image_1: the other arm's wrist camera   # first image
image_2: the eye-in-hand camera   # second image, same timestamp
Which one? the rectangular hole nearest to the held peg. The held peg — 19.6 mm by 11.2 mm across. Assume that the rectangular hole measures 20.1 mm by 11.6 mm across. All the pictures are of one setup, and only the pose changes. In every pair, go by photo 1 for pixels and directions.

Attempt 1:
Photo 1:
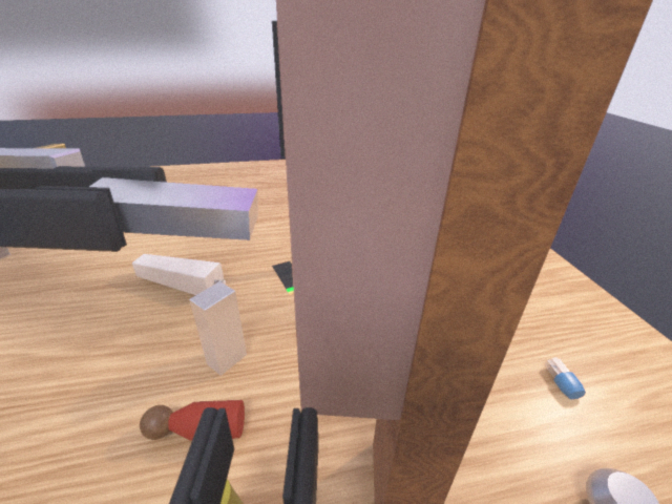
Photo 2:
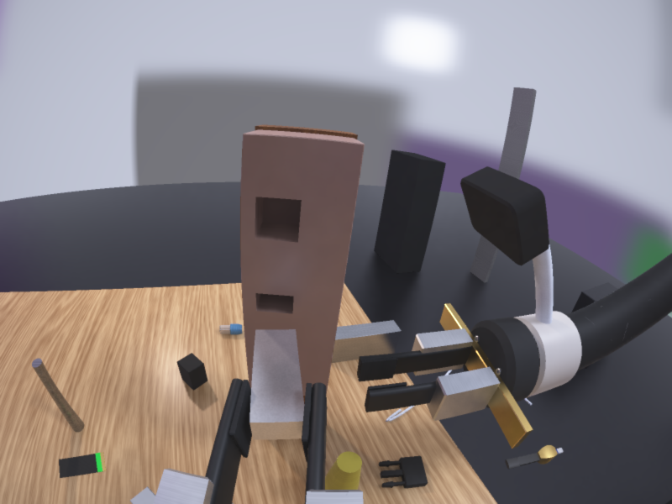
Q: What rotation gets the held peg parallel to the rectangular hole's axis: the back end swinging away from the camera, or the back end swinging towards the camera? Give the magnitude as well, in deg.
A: Away, 6.7°
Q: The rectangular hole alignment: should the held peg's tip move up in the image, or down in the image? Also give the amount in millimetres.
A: Up, 8 mm
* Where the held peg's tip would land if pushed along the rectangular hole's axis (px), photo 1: (306, 215)
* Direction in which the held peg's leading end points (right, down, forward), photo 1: [1.00, 0.06, 0.08]

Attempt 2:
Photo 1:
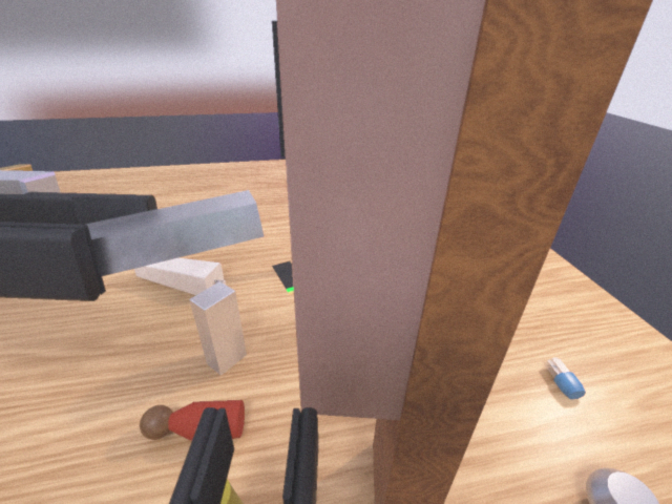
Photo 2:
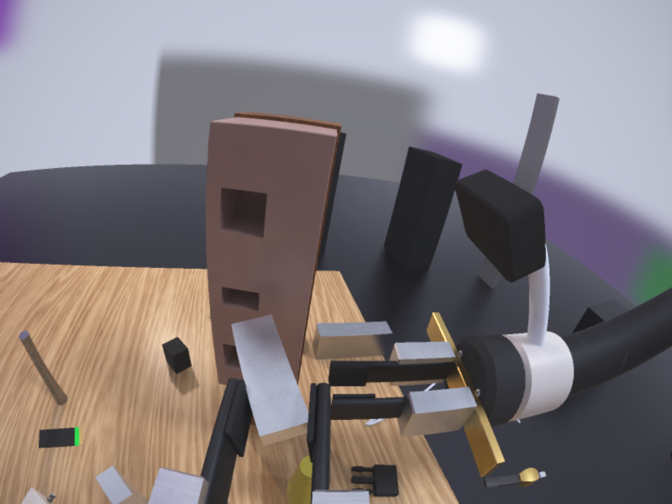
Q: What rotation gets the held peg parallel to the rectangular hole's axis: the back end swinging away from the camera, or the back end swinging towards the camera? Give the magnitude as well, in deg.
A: Away, 19.8°
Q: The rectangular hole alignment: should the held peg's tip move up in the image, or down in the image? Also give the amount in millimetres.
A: Up, 7 mm
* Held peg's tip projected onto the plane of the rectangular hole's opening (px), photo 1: (303, 214)
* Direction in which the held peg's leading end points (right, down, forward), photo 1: [0.93, -0.25, 0.25]

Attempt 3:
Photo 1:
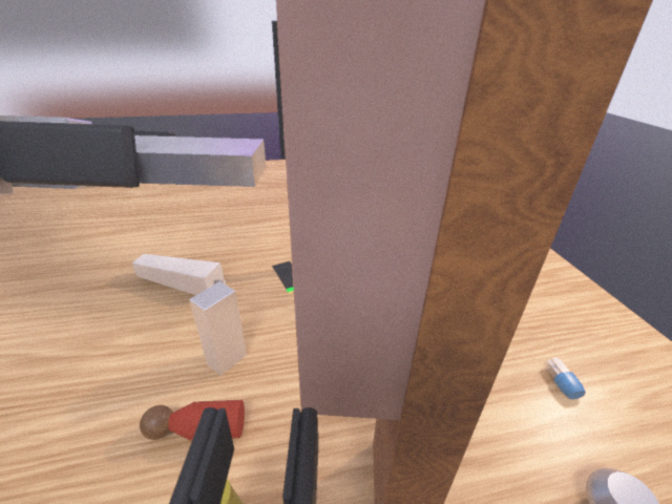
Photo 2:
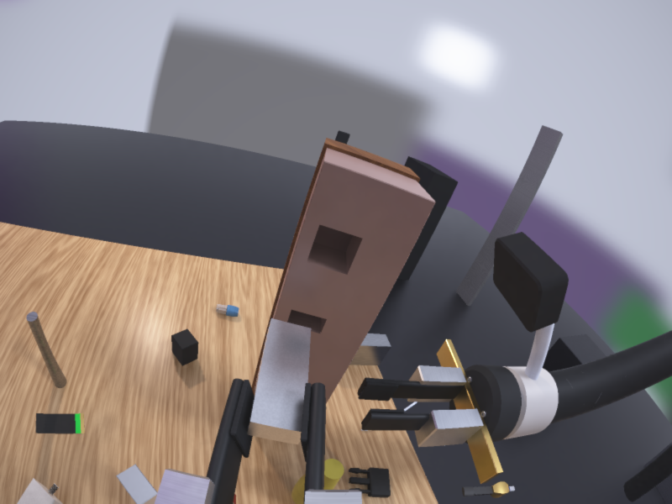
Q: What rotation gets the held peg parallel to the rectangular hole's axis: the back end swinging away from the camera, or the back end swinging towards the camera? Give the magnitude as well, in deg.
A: Away, 1.3°
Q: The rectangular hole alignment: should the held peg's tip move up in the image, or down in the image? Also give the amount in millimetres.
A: Down, 10 mm
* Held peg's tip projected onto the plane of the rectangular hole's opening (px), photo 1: (309, 164)
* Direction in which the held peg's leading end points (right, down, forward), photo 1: [1.00, 0.03, -0.02]

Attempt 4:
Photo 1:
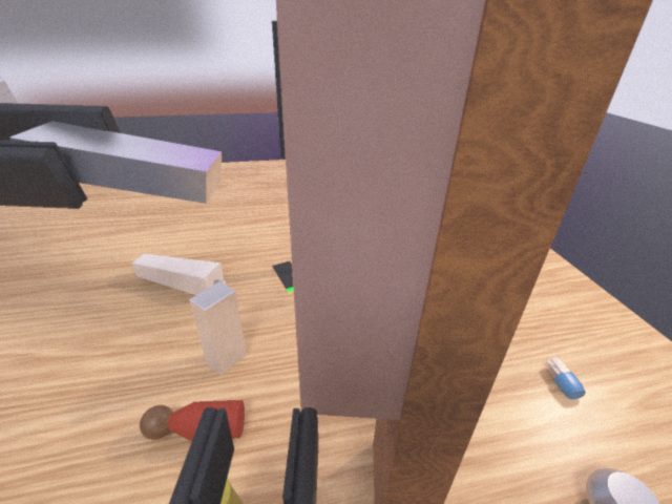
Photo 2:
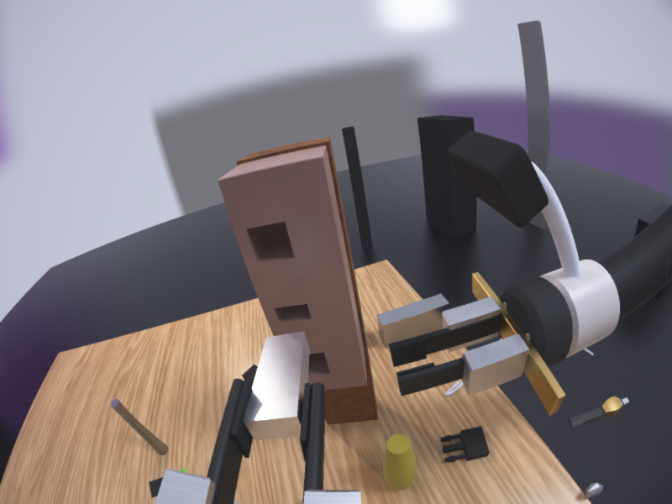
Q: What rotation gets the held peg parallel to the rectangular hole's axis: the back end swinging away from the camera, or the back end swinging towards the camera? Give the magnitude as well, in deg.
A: Away, 8.3°
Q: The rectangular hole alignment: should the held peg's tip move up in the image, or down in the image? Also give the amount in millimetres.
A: Down, 4 mm
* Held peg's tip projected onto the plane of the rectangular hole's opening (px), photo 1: (305, 180)
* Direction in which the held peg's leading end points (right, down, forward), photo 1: [0.98, 0.15, 0.12]

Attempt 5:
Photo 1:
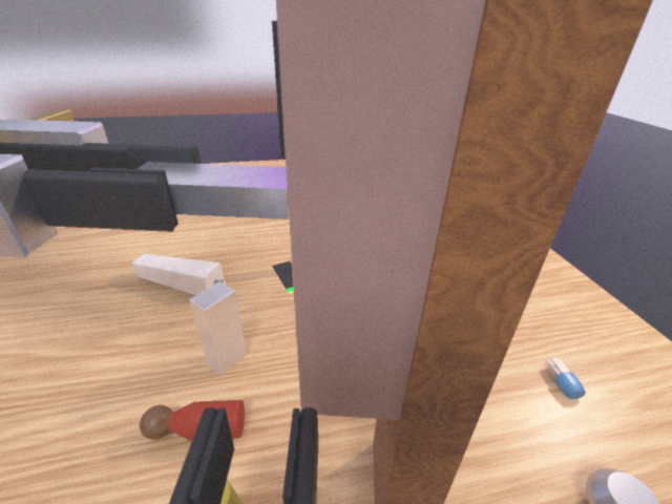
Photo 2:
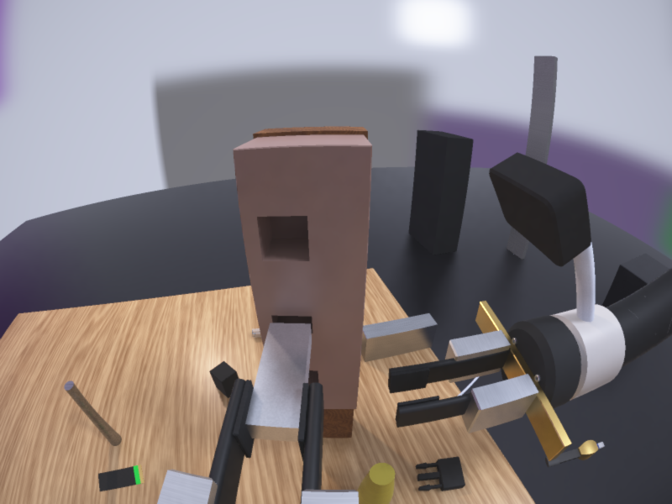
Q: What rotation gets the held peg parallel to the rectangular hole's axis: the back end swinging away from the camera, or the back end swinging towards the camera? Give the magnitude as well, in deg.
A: 0.0°
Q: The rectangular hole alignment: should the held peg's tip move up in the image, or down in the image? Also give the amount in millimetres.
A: 0 mm
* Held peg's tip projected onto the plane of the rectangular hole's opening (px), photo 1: (306, 193)
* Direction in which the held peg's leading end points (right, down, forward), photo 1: [1.00, 0.05, -0.04]
